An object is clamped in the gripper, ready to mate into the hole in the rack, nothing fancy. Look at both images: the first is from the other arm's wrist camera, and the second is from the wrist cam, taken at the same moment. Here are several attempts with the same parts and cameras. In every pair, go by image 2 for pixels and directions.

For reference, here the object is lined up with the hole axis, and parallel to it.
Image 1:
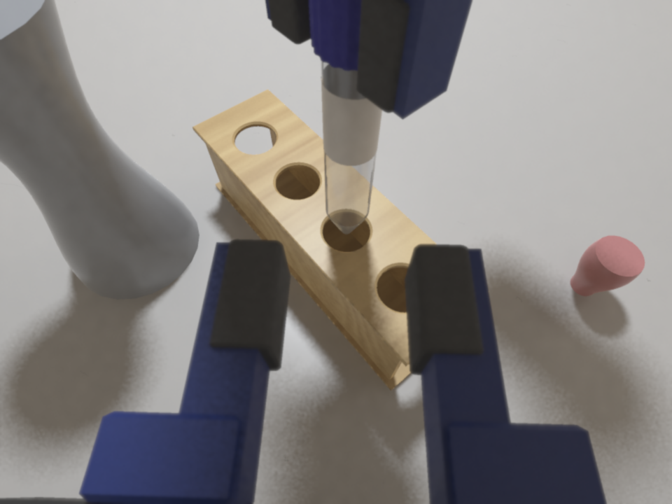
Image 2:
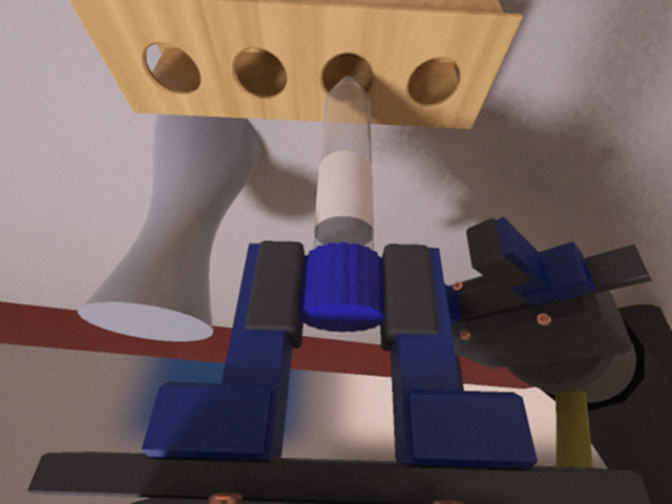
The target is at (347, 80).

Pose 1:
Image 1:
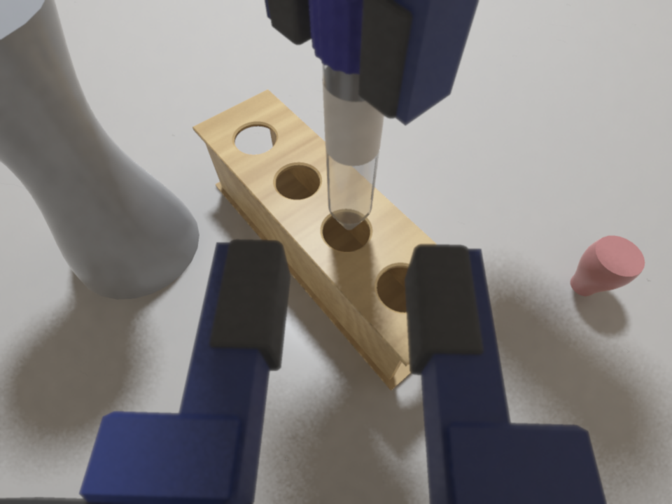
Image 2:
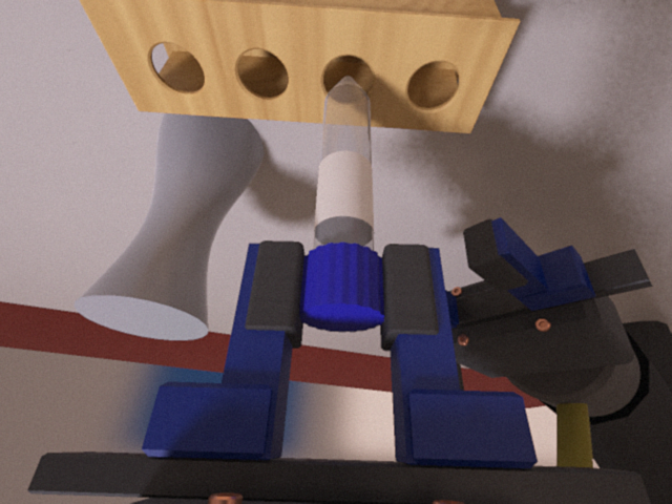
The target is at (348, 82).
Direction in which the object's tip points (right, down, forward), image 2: [0.03, -0.87, 0.50]

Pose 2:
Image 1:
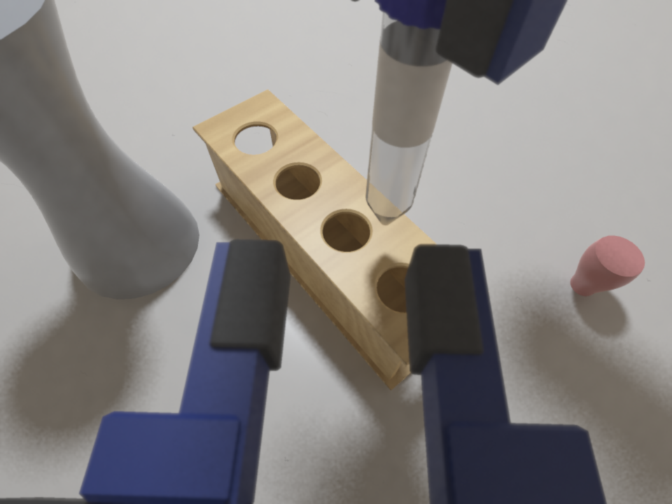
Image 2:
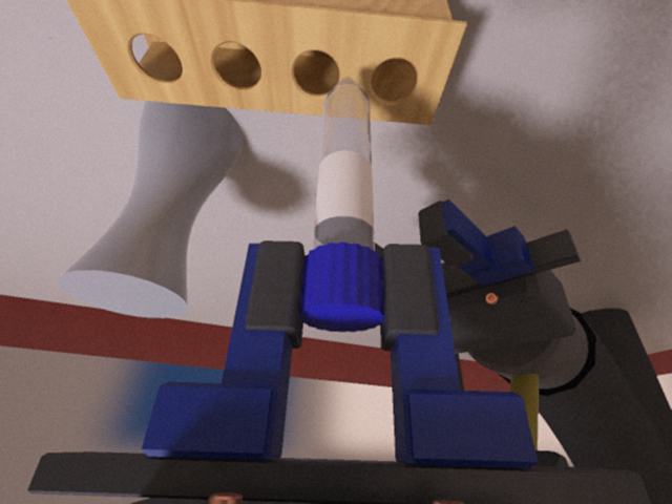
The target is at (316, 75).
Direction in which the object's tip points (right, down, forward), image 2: [0.03, -0.87, 0.50]
